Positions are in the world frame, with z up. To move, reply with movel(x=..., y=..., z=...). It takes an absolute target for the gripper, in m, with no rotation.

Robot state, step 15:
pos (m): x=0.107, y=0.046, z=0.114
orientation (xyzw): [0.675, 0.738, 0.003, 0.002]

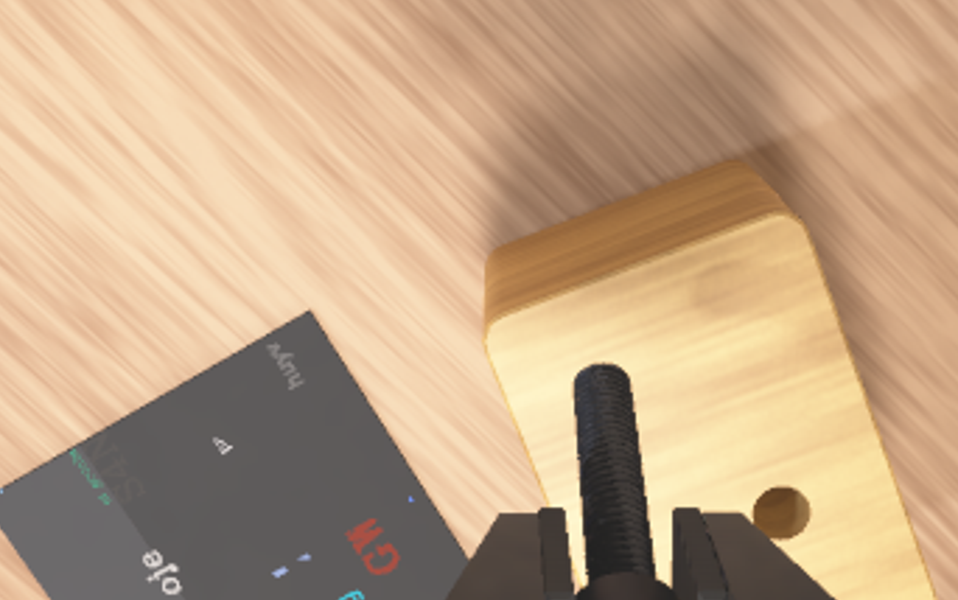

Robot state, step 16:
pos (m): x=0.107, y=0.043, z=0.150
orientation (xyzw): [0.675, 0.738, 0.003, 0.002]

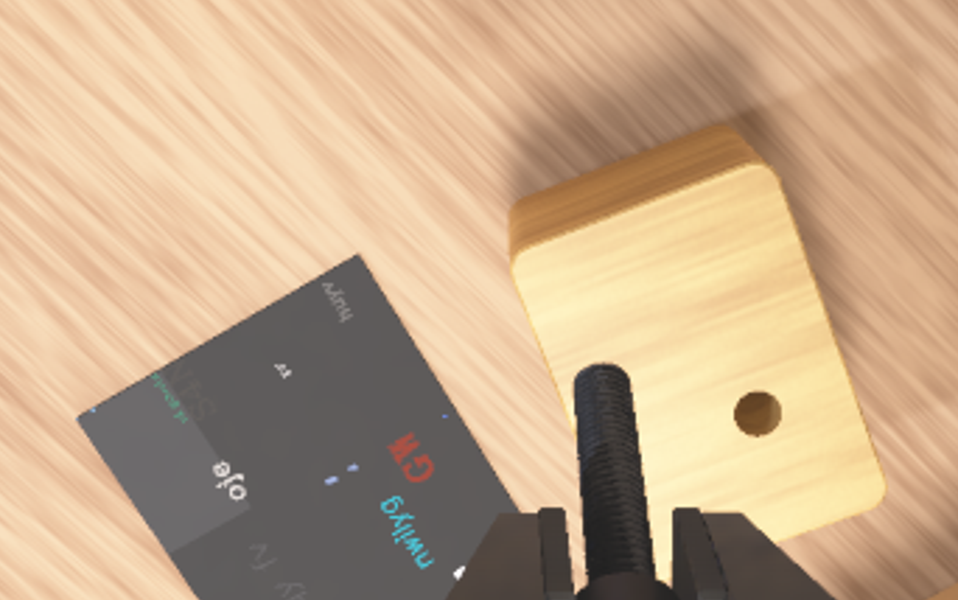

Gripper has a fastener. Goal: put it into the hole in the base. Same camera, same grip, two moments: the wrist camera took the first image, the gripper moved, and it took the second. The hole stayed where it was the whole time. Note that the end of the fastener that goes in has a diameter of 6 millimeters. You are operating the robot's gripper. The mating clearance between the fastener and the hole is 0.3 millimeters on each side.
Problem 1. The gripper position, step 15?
x=0.107, y=0.046, z=0.114
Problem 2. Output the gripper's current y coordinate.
0.043 m
